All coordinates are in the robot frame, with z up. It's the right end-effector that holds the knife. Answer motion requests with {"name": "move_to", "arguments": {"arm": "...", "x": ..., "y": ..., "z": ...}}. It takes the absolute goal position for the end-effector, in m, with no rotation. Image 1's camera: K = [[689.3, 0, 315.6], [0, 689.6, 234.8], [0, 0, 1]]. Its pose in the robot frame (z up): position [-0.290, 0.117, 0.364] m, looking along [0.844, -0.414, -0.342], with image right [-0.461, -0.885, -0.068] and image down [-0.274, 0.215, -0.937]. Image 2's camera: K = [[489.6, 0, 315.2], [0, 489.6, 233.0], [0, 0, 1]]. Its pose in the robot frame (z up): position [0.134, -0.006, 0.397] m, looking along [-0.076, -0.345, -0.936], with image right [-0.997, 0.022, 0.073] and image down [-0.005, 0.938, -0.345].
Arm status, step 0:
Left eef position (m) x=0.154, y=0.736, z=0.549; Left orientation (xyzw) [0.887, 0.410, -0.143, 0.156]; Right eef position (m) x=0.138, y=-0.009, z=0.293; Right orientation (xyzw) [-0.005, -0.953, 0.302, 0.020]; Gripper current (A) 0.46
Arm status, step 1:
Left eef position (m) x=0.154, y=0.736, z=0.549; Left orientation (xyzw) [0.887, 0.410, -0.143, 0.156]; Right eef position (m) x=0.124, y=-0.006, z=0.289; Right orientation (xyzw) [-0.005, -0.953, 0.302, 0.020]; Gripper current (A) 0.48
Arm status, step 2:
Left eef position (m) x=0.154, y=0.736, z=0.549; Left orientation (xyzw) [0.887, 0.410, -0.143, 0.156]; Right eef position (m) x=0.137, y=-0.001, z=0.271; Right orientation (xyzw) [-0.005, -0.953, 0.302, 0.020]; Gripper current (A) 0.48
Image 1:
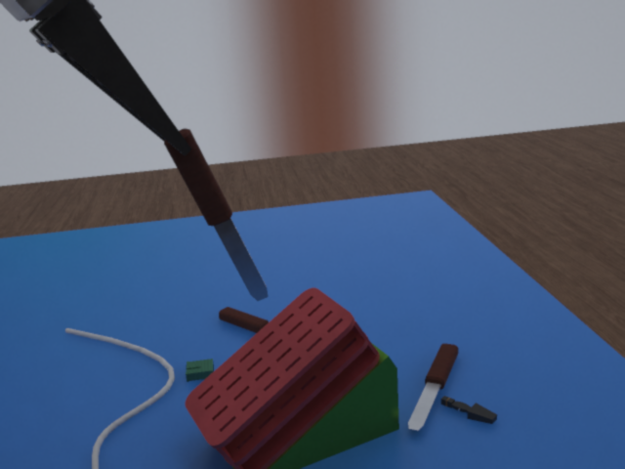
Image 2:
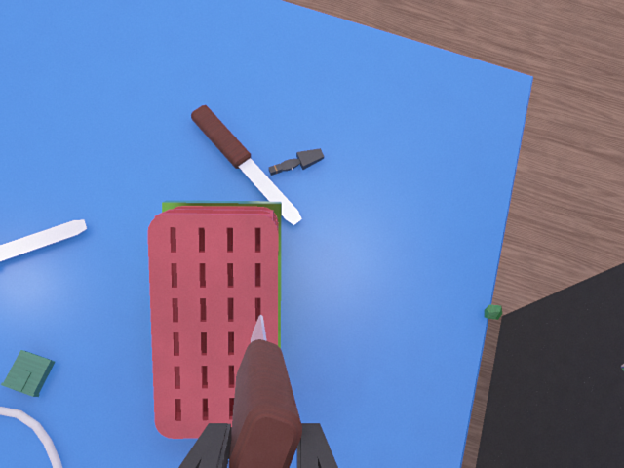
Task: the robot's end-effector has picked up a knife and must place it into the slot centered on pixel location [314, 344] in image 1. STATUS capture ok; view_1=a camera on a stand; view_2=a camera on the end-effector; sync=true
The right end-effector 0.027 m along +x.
{"name": "move_to", "arguments": {"arm": "right", "x": 0.164, "y": -0.001, "z": 0.271}}
